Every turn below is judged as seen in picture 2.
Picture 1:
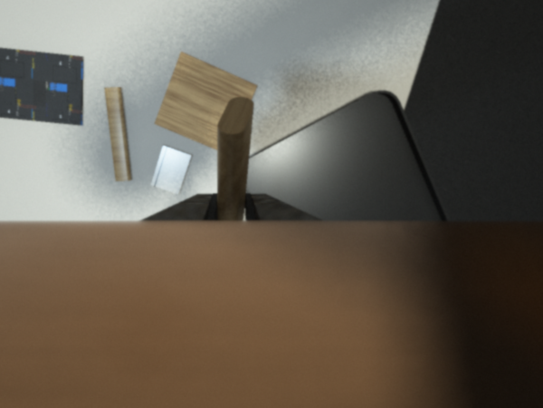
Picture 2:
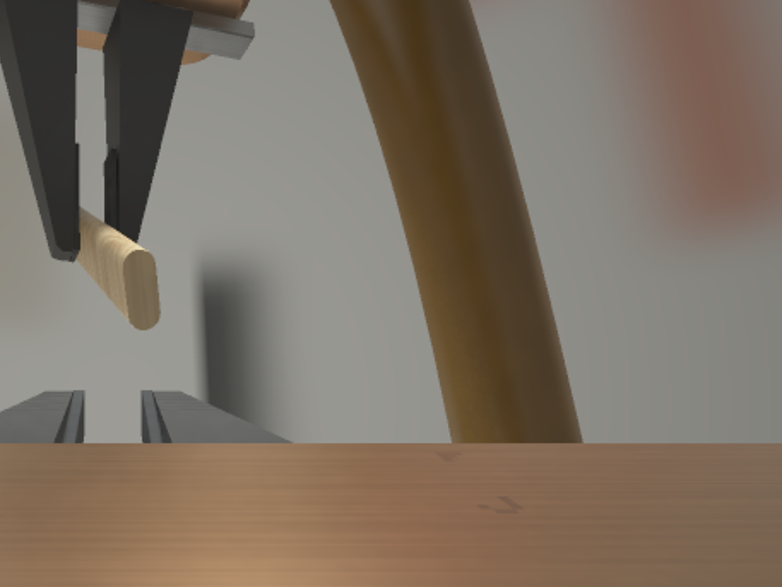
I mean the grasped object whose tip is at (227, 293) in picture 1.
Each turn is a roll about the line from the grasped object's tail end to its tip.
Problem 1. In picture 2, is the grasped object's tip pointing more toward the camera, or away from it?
toward
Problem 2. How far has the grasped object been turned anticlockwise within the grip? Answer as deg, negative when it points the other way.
15
